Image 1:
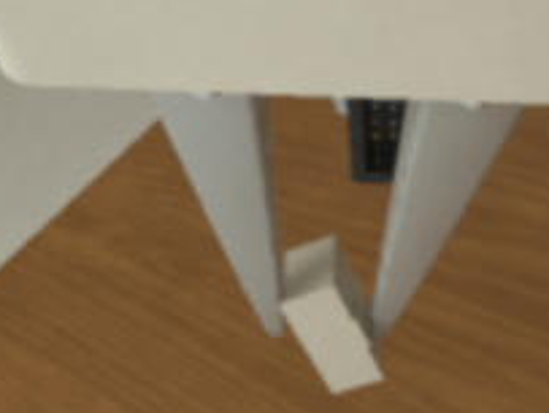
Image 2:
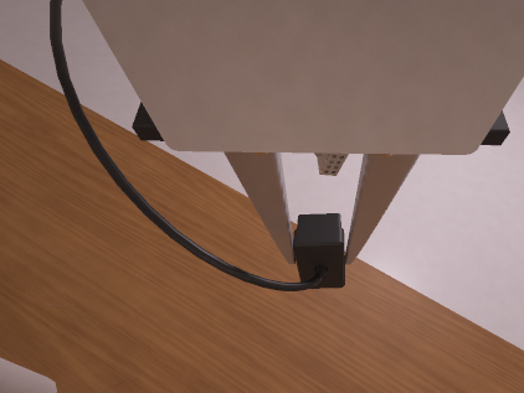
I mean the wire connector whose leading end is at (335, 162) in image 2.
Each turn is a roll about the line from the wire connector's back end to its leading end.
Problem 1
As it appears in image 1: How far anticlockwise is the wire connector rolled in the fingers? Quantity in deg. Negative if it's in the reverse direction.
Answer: 25
